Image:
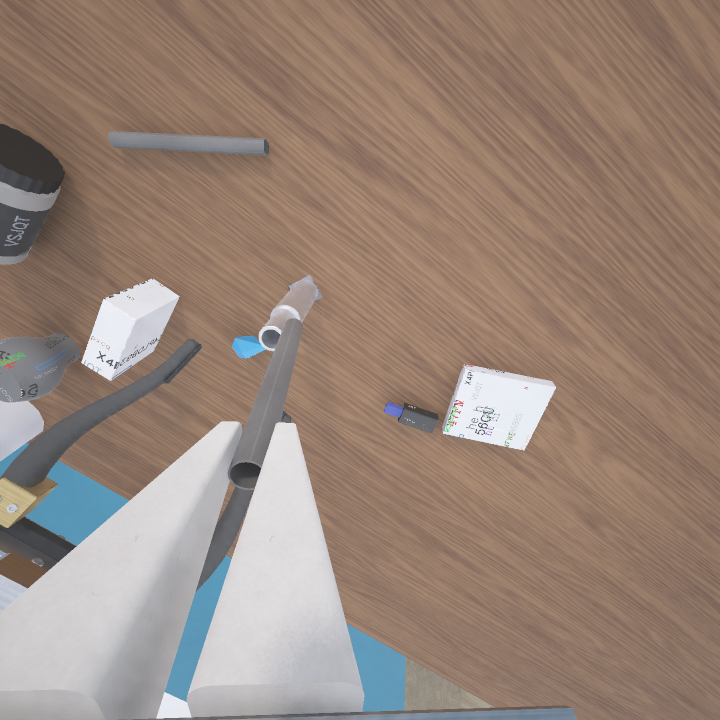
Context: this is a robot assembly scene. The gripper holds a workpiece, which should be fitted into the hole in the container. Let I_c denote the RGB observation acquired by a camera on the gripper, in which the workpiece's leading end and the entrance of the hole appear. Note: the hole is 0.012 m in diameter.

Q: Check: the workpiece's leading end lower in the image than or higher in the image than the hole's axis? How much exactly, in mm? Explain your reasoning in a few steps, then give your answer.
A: Tip at (293, 327), hole at (271, 339)
Gap along the axis ≈ 0.7 mm
Pushed straight in, it lands at (293, 326)
Its miss has a component of 12.7 px toward the top of the picture
Scale that way ≈ 1.63 px/mm
Offset = 12.7 / 1.63 = 7.8 mm
Final answer: higher, 7.8 mm

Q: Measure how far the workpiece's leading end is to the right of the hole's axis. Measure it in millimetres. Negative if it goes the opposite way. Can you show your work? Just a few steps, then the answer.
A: Tip at (293, 327), hole at (271, 339)
Gap along the axis ≈ 0.7 mm
Pushed straight in, it lands at (293, 326)
Its miss has a component of 23.4 px to the right
Scale that way ≈ 1.71 px/mm
Offset = 23.4 / 1.71 = 13.7 mm
Final answer: 13.7

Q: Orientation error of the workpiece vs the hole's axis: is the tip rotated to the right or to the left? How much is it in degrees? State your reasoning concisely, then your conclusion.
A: Tip at (293, 327)
50 mm back along its center line: (281, 366)
If it were straight, that would be at (270, 365)
The difference has a component of 11.3 px to the right
At about 2.21 px/mm, that's 11.3 / 2.21 = 5.1 mm
Its back end leans asin(5.1 / 50) = 6° that way, so its tip points to the left
Final answer: left, 6°
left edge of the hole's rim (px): (261, 338)
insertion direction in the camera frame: [0.06, -0.44, 0.90]
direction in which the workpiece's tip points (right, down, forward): [-0.05, -0.44, 0.90]
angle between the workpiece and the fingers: 0°
